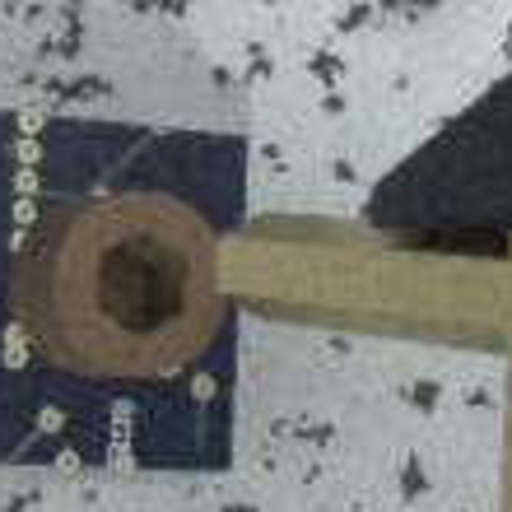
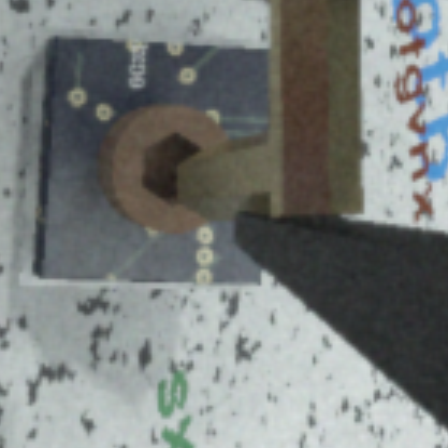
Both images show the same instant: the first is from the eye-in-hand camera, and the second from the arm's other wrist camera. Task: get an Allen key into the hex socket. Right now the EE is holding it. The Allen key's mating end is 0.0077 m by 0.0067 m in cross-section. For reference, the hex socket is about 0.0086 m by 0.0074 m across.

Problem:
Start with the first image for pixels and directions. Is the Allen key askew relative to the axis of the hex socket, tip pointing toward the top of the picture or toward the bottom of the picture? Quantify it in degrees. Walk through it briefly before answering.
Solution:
Tip at (256, 265)
30 mm back along its center line: (472, 287)
If it were straight, that would be at (466, 249)
The difference has a component of 38.4 px toward the bottom of the picture
At about 16.5 px/mm, that's 38.4 / 16.5 = 2.3 mm
Its tail end leans asin(2.3 / 30) = 4° that way, so its tip points toward the top of the picture
So: 4° up
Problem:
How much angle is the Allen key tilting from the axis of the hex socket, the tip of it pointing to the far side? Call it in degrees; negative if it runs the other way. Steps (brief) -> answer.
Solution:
If it were straight, the Allen key would be seen about 25° from end-on
It's seen about 26° from end-on
Its tail end leans 26 - 25 = 1° to the far side, so its tip points to the near side
So: -1
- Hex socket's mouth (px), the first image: (142, 283)
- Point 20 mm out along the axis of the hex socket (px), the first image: (250, 276)
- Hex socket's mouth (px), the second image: (174, 169)
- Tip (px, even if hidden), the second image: (208, 183)
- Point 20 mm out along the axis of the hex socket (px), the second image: (214, 176)
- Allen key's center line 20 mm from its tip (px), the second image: (253, 176)
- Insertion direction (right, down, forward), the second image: [-0.26, 0.08, 0.96]
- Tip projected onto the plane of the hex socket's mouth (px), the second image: (169, 176)
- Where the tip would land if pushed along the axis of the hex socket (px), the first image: (149, 272)
